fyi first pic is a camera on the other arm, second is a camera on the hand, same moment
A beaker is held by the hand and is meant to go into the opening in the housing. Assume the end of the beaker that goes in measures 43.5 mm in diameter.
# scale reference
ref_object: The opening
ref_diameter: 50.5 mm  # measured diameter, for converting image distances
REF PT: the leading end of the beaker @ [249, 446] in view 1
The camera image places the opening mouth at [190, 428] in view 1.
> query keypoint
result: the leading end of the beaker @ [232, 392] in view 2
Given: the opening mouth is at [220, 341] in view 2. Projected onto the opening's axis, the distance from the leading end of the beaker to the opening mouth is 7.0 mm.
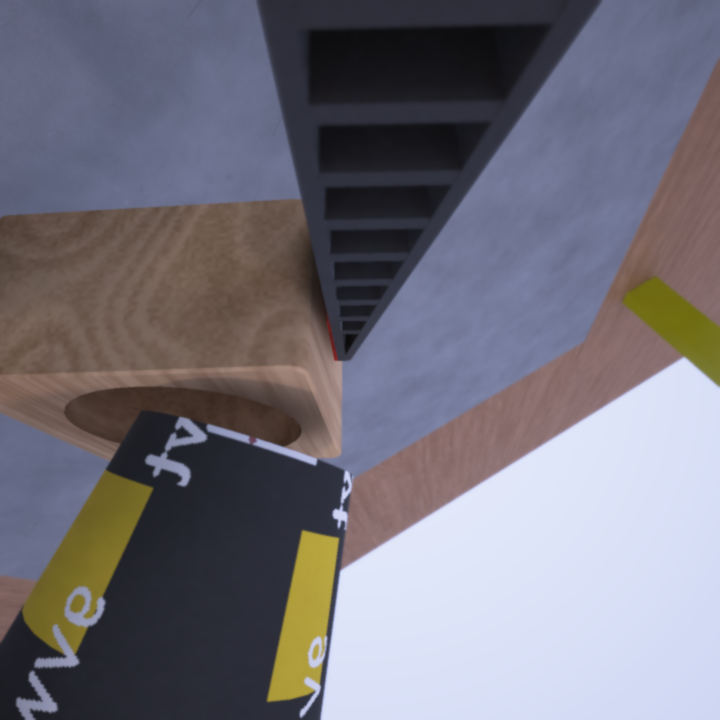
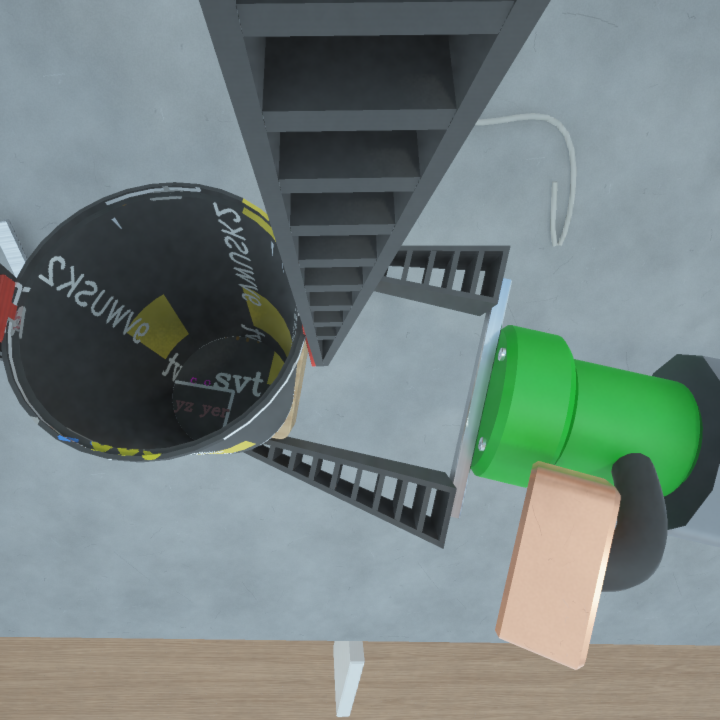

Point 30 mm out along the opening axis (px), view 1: [169, 571]
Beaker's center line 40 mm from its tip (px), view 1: [174, 663]
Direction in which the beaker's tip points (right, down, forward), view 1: [0.27, -0.92, 0.29]
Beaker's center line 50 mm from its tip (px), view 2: [187, 341]
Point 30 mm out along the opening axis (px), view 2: [199, 335]
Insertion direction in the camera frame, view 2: [-0.06, 0.03, 1.00]
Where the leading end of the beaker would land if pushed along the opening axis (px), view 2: [236, 391]
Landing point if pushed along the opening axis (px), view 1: [252, 413]
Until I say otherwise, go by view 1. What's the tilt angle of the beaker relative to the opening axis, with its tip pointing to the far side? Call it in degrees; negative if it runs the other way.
-11.6
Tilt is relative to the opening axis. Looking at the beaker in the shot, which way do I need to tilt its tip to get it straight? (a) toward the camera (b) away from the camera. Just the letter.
b
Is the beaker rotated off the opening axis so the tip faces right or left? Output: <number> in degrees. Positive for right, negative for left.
+13.2
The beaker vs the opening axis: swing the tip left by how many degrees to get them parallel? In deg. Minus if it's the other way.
+13.2
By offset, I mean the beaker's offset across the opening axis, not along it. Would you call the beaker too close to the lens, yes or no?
Yes
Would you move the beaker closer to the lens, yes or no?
No
